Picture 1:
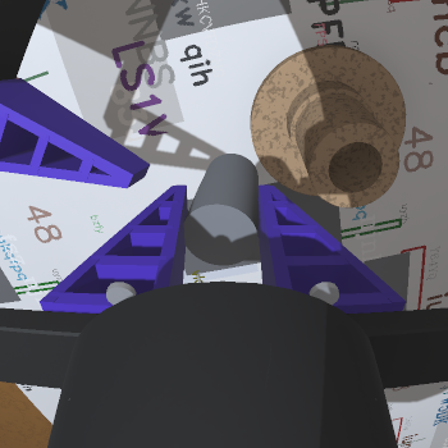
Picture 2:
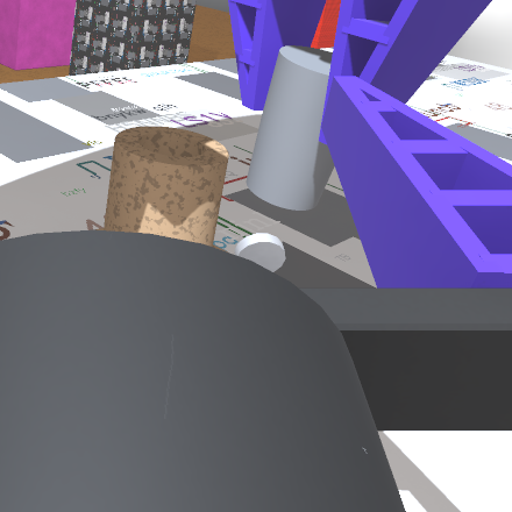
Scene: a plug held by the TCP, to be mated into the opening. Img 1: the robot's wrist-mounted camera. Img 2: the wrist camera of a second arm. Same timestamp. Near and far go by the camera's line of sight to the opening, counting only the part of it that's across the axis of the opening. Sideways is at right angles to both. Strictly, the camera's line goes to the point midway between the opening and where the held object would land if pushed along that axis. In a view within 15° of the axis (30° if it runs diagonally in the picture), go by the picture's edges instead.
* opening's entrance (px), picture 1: (355,168)
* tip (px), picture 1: (232,176)
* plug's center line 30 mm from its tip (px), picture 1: (221,228)
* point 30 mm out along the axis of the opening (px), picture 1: (381,213)
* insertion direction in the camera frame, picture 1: [0.00, -0.55, 0.84]
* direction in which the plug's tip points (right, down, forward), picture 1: [0.12, -0.56, 0.82]
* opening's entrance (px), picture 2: (171,144)
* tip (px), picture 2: (281,190)
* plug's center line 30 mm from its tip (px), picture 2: (320,78)
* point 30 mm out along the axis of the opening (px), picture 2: (186,46)
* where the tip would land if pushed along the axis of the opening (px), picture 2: (278,206)
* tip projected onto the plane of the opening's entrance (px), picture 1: (232,171)
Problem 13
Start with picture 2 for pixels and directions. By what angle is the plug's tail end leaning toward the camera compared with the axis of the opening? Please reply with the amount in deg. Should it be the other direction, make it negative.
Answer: 4.4
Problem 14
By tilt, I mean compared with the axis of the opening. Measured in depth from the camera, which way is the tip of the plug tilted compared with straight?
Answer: Away from the camera
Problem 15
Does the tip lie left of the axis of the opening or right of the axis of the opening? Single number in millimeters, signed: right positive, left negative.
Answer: 30.9
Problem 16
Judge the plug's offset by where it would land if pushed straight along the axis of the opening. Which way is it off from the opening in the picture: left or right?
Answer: Right
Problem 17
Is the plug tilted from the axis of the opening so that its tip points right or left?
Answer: left
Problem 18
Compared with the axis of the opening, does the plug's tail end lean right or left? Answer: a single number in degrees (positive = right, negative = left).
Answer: 5.7
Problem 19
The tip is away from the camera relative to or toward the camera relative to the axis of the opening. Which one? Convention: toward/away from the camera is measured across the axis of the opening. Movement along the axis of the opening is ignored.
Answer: toward
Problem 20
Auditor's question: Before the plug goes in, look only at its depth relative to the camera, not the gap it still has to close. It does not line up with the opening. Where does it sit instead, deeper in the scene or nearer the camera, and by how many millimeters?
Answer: Nearer the camera, 32.1 mm
